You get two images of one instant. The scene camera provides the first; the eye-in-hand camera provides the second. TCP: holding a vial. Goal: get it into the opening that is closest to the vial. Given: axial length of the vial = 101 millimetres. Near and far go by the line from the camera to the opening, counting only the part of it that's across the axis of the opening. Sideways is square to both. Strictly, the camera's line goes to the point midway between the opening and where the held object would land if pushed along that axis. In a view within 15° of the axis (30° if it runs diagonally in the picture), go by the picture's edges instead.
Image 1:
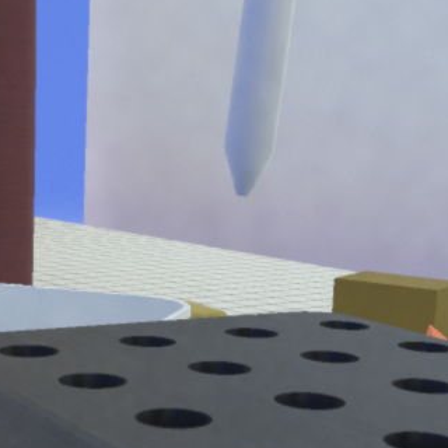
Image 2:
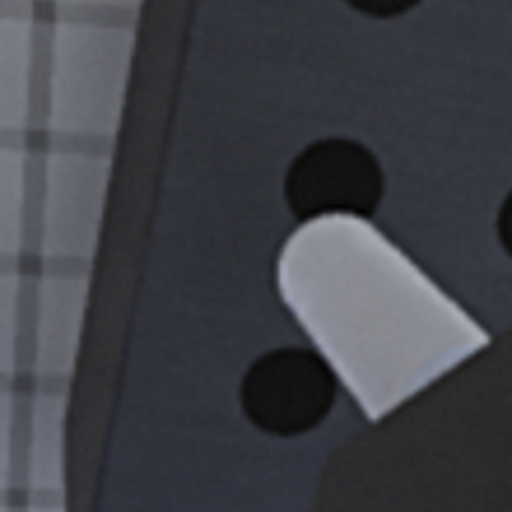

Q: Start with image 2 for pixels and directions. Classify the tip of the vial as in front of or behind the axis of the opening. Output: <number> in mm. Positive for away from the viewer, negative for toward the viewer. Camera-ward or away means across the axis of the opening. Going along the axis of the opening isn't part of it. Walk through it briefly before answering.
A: Image 2: leading end at [314, 246], opening at [334, 186]
Image 1: leading end at [242, 195], opening at [251, 332]
Let g be the gap along the axis, d the offset away from image 2's camera, and s the offset to the right in image 2
s ≈ -4.8 mm
In image 2 it looks 4.0 mm out along the axis: 0.32 g + 0.95 d + 0.04 s = 4.0
In image 1 it looks 28.4 mm out along the axis: 0.98 g - 0.18 d - 0.05 s = 28.4
Solving: g = 27.8 mm, d = -5.0 mm
Answer: -5.0
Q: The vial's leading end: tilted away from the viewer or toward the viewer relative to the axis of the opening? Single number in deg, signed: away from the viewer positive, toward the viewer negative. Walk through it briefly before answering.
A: Leading end at [314, 246]
30 mm back along its center line: [392, 335]
If it were straight, that would be at [371, 361]
The difference has a component of 12.2 px toward the viewer
At about 11.4 px/mm, that's 12.2 / 11.4 = 1.1 mm
Its rear end leans asin(1.1 / 30) = 2° that way, so its leading end points away from the viewer
Answer: +2
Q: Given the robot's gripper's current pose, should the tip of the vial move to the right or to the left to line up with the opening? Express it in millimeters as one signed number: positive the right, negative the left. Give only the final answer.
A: +4.8
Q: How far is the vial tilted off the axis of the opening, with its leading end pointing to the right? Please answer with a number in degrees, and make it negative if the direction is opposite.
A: -5
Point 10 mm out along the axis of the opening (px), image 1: [254, 284]
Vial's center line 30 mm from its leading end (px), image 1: [262, 49]
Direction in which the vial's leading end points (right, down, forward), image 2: [-0.32, -0.26, 0.91]
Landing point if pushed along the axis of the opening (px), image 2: [275, 168]
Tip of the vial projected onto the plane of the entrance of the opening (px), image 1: [235, 326]
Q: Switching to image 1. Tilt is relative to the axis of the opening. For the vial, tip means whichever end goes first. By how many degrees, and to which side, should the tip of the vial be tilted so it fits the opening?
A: 5° to the right
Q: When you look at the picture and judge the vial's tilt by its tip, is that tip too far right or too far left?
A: The tip is too far left.
